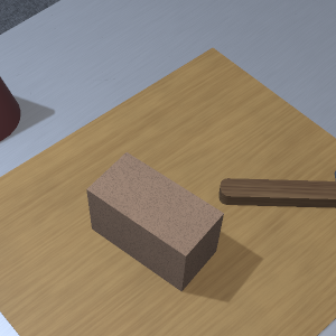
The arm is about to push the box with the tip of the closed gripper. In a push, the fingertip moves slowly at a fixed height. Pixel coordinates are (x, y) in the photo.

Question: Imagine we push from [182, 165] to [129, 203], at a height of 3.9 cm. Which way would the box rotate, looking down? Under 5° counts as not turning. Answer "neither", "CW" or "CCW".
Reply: CCW
